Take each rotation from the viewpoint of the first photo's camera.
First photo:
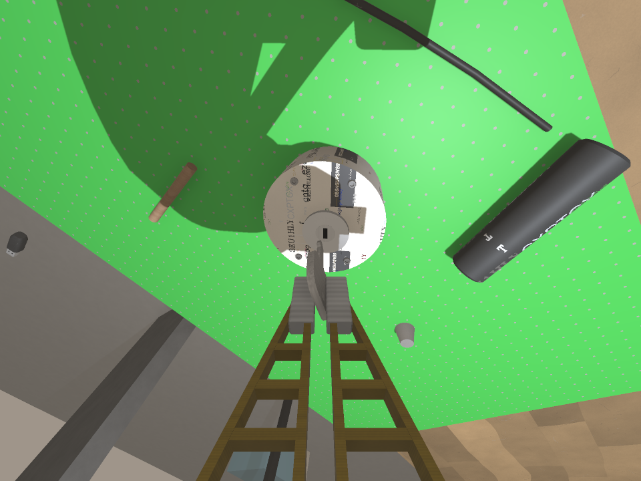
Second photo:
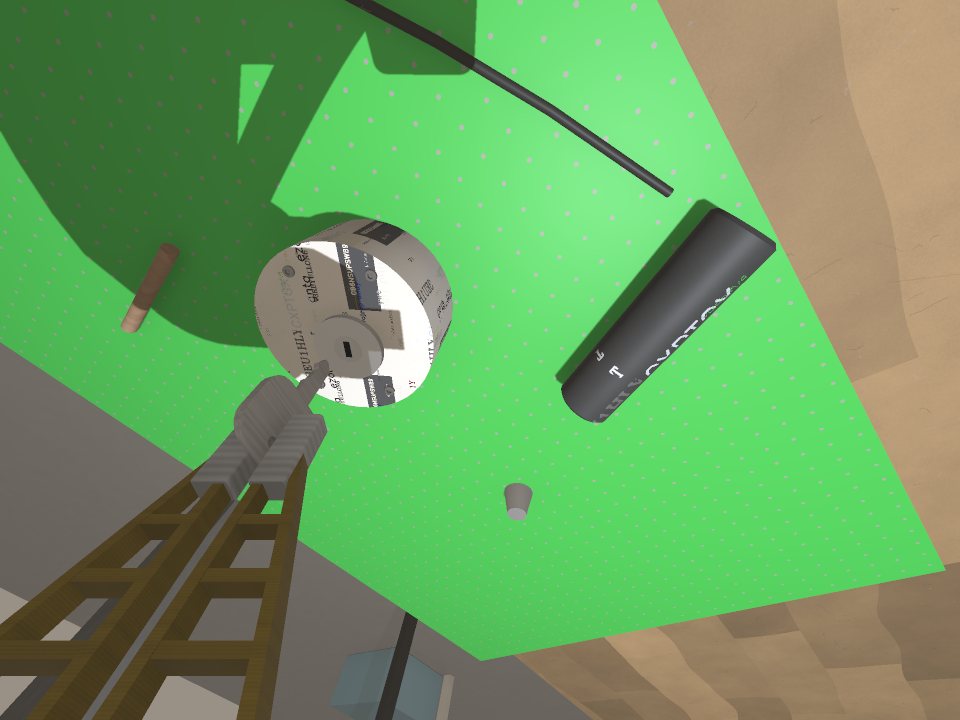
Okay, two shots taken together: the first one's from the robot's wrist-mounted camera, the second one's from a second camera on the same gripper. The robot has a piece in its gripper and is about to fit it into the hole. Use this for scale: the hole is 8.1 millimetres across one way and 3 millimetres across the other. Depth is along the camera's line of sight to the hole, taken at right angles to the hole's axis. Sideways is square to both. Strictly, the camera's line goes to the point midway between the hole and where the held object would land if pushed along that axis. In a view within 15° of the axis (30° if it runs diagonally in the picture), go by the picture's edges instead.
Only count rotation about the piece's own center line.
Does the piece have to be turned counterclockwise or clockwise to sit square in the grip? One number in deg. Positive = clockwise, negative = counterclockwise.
+17
